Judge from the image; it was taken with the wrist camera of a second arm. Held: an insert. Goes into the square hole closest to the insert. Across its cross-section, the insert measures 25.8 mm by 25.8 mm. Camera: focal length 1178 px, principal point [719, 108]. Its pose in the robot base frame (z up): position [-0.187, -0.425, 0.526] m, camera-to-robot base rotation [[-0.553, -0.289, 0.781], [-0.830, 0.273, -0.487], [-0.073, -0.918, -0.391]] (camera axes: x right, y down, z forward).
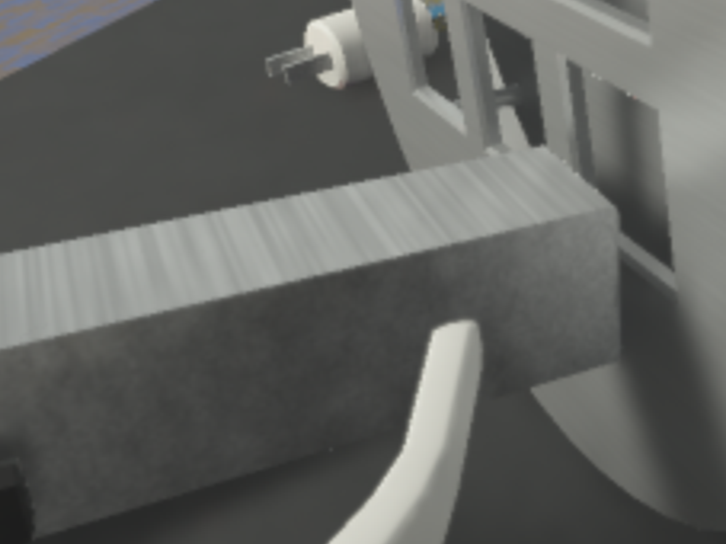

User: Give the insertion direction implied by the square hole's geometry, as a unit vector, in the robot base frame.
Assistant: [0.00, -1.00, 0.00]
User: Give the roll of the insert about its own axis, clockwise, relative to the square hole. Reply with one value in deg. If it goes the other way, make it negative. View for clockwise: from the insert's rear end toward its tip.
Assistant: 0
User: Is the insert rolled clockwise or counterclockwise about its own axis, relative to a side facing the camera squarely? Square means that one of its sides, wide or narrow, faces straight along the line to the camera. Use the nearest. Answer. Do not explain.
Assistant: Clockwise
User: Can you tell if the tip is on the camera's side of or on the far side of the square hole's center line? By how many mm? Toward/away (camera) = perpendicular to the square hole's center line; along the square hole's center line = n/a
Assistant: 8.9 mm to the far side
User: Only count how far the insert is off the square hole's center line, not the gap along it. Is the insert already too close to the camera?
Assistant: No
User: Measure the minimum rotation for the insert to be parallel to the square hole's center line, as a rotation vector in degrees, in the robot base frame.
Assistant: [-5, 0, 3]
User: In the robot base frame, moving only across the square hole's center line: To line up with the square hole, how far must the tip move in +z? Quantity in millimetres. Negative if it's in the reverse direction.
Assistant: 12.4
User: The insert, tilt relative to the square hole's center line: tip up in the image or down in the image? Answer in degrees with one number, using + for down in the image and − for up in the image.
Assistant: 6
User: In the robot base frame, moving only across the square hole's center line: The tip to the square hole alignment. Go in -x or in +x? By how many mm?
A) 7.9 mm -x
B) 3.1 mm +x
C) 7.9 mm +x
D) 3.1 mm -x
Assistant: D
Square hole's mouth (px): [615, 174]
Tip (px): [586, 248]
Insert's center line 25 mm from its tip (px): [429, 287]
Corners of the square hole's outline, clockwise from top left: [559, 60], [654, 114], [673, 296], [582, 223]
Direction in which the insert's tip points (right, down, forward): [0.86, -0.17, 0.48]
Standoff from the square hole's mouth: 4.9 mm
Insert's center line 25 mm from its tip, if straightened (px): [435, 305]
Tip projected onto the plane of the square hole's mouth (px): [613, 238]
